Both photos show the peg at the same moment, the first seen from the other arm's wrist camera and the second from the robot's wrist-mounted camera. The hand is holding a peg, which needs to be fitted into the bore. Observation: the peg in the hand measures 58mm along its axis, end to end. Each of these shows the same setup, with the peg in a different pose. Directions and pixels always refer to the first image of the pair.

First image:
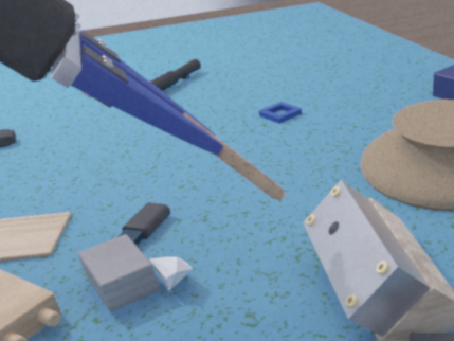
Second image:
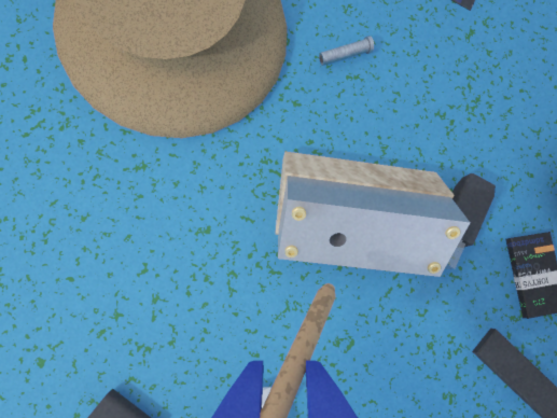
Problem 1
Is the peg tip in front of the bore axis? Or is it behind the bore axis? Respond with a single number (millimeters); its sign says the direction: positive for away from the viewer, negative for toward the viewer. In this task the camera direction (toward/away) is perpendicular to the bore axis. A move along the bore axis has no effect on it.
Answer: 6.7

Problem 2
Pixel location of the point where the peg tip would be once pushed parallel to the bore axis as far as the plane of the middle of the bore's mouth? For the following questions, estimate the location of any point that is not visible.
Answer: [326, 225]

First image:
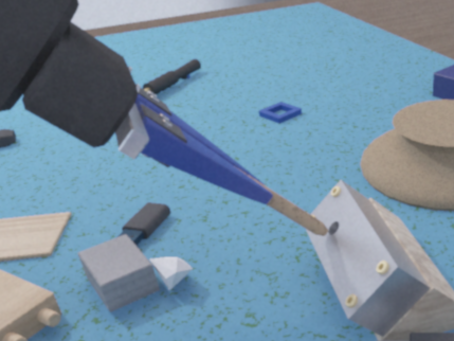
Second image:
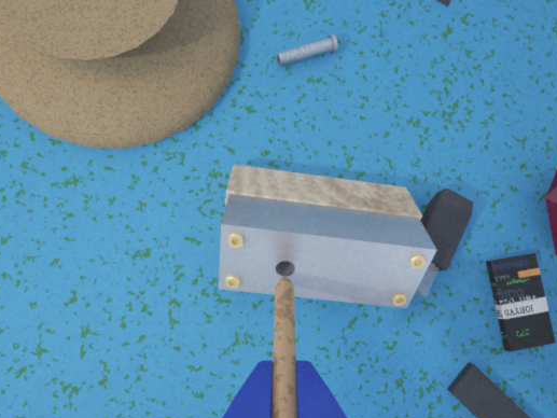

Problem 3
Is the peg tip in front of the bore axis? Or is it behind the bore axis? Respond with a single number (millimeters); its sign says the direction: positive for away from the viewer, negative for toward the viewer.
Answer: 0.9

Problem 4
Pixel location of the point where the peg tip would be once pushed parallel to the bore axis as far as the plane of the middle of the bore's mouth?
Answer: [328, 234]
